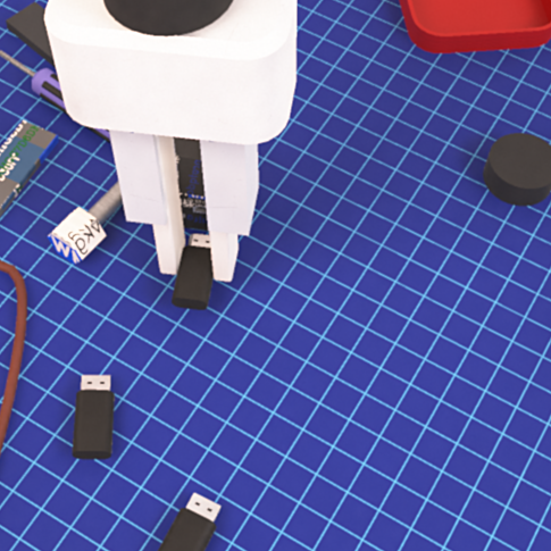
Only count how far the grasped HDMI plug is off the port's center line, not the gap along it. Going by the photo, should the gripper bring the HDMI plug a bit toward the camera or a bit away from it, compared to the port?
A bit toward the camera, 6.6 mm.

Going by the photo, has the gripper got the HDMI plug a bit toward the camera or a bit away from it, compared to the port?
A bit away from the camera, 6.6 mm.
